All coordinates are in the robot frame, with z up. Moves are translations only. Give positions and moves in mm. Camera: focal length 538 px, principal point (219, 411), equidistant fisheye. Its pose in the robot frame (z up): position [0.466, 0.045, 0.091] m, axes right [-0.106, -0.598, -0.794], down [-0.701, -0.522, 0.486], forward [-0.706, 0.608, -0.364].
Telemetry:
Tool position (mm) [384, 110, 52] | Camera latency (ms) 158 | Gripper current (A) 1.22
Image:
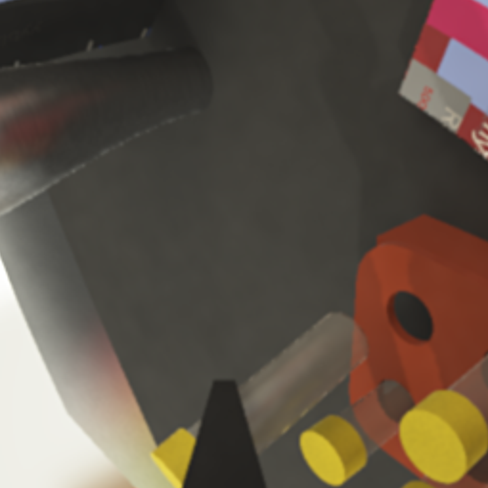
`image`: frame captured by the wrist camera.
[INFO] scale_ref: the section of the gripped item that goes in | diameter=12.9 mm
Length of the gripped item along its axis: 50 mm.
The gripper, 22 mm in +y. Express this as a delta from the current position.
[0, 22, 0]

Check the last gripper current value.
1.22 A
